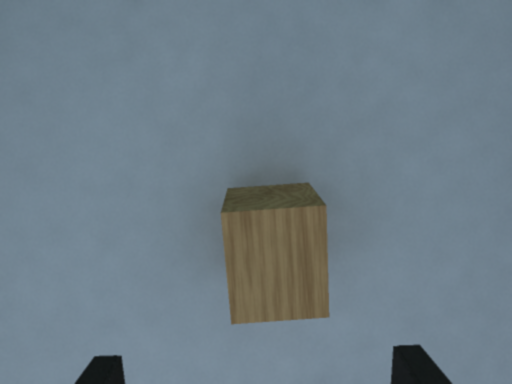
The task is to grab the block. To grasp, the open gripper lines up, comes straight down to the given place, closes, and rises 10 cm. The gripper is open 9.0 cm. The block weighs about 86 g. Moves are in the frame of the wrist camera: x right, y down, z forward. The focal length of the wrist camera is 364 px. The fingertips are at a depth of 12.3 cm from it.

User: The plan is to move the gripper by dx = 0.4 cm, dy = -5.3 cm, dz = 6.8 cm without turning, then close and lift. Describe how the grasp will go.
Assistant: It's held firmly, and lifts cleanly.

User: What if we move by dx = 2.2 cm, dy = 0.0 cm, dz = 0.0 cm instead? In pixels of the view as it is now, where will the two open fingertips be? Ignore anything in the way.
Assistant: (189, 374) and (456, 365)

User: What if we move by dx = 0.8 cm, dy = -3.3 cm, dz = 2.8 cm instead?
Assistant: (167, 261) and (385, 254)

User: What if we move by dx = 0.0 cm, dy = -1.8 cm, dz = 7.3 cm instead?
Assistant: (173, 271) and (340, 266)

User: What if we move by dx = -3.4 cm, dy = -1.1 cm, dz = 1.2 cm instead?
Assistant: (43, 329) and (286, 321)
